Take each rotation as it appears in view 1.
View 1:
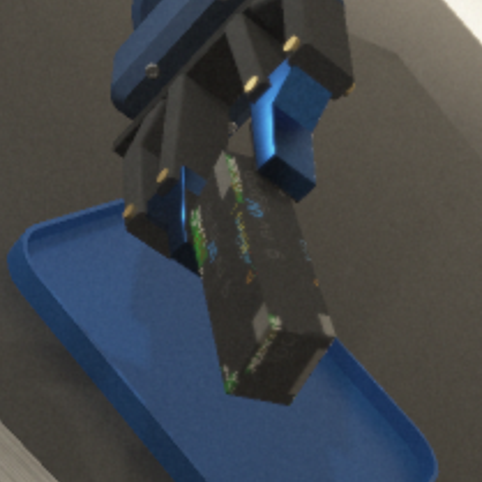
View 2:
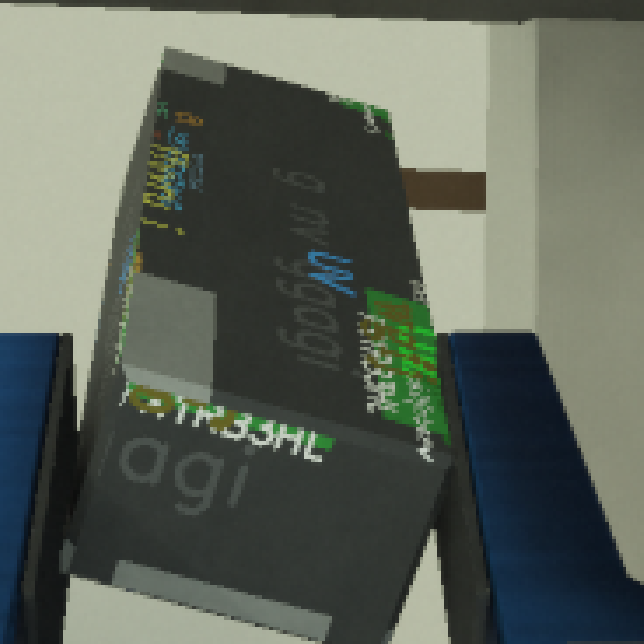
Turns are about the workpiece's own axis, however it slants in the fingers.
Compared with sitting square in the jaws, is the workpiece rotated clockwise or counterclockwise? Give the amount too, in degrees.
17.1° counterclockwise
